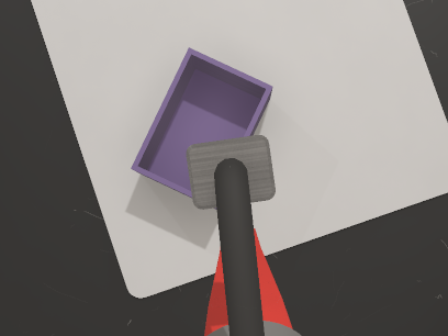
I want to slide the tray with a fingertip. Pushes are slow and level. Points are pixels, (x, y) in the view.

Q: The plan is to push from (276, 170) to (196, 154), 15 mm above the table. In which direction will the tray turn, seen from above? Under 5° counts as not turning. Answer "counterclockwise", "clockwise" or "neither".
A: clockwise
